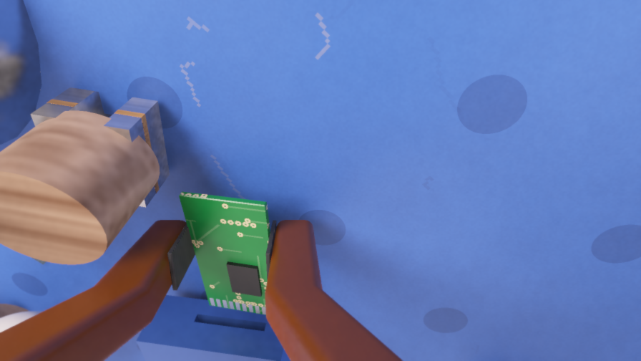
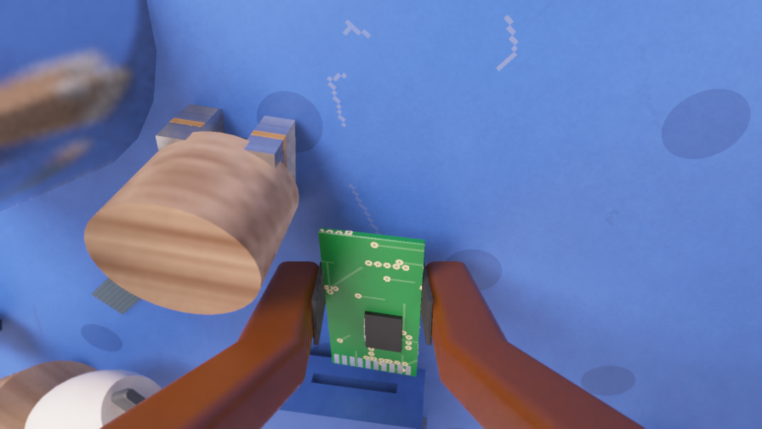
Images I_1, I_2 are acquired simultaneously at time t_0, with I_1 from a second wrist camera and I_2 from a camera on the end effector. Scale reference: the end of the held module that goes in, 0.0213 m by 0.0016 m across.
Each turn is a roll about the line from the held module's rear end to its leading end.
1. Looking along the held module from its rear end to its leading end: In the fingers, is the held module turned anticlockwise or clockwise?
Clockwise

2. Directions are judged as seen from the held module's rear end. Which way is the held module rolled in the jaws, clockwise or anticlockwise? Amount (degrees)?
Clockwise, 11°

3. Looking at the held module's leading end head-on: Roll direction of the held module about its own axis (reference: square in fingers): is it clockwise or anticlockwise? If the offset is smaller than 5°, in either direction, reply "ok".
Anticlockwise
